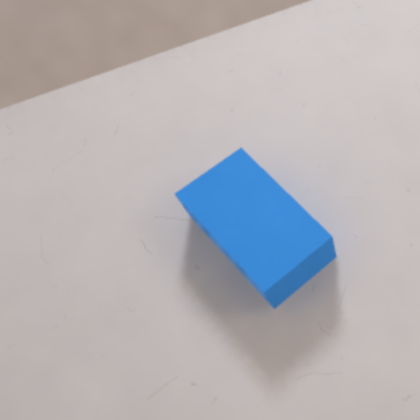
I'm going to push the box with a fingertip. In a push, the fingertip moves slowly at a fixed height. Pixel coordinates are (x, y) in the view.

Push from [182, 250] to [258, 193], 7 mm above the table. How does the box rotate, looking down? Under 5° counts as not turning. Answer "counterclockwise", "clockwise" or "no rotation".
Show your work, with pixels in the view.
In the view, it goes mostly right.
The center of mass is at [257, 226]. Projected to the push's height, it's at [259, 231].
The push's line passes above the center of mass.
Pushing right, above the center of mass, turns it clockwise.
Answer: clockwise
